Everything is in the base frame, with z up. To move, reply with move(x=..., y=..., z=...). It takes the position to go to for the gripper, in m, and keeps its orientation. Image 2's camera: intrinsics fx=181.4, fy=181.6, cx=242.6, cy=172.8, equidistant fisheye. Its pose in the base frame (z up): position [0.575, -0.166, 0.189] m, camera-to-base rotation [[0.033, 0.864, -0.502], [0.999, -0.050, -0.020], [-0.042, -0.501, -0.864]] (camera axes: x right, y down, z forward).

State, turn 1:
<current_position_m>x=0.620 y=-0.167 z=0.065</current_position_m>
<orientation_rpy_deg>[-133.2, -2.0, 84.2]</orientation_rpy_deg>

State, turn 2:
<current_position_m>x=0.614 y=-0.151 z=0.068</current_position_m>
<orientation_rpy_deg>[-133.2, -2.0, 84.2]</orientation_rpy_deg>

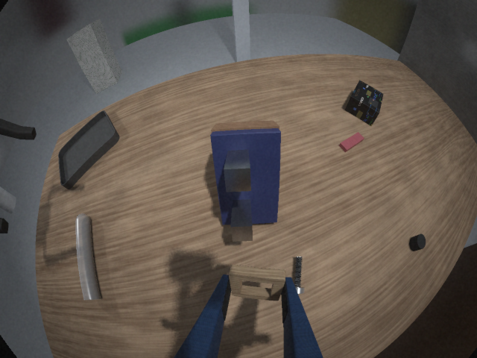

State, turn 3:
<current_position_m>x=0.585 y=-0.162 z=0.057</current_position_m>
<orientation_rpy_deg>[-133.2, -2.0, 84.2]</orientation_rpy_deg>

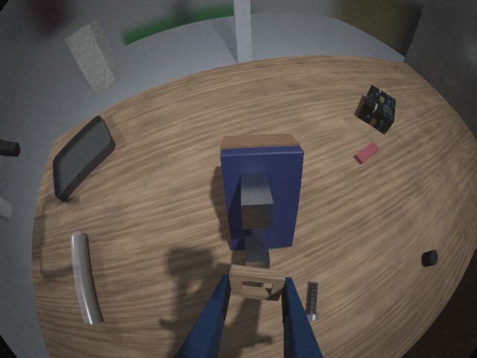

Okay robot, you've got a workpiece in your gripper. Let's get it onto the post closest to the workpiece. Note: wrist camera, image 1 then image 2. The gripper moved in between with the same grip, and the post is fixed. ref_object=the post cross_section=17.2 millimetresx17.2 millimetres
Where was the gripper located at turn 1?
x=0.620 y=-0.167 z=0.065

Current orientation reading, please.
[-133.2, -2.0, 84.2]

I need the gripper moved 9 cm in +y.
move(x=0.585, y=-0.072, z=0.057)
